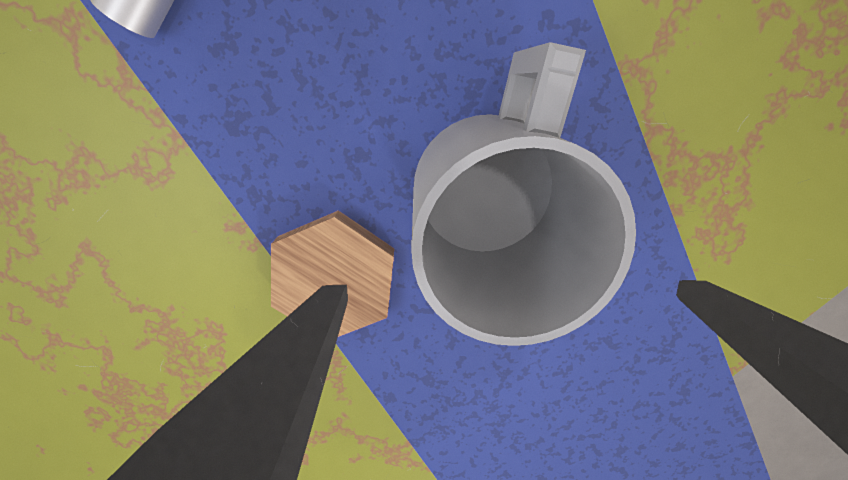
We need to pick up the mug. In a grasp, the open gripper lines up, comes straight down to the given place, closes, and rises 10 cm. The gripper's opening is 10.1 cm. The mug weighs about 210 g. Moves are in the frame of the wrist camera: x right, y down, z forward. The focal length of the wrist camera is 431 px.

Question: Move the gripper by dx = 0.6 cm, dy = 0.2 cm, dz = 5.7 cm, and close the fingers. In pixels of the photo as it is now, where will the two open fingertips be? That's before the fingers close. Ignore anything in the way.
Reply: (383, 281) and (613, 278)

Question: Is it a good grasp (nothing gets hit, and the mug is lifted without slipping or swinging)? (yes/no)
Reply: no
